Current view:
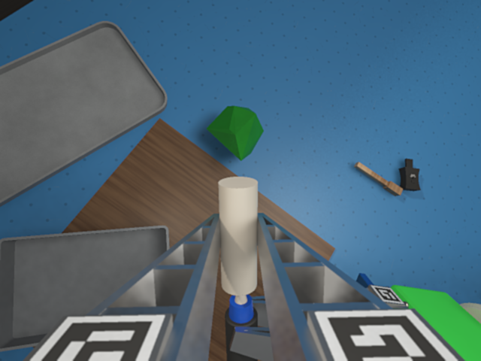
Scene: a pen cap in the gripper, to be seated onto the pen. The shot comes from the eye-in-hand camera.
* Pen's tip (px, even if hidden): (240, 290)
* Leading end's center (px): (239, 284)
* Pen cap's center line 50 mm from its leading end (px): (238, 187)
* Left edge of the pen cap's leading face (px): (221, 284)
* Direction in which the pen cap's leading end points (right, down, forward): [0.01, 0.96, 0.29]
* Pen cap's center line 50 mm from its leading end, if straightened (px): (236, 187)
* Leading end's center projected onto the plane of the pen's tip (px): (239, 301)

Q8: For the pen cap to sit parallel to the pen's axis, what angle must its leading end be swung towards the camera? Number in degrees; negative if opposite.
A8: -1.1

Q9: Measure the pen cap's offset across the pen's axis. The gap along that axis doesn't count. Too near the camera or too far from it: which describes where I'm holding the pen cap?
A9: Too near the camera.

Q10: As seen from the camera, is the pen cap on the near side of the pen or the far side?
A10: near

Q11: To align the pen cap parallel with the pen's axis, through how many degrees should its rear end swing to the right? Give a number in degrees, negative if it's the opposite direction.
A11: -0.6

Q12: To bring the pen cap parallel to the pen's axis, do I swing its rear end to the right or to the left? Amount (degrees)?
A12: Left, 0.6°

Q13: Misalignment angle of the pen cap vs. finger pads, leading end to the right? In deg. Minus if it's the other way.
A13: -0.3
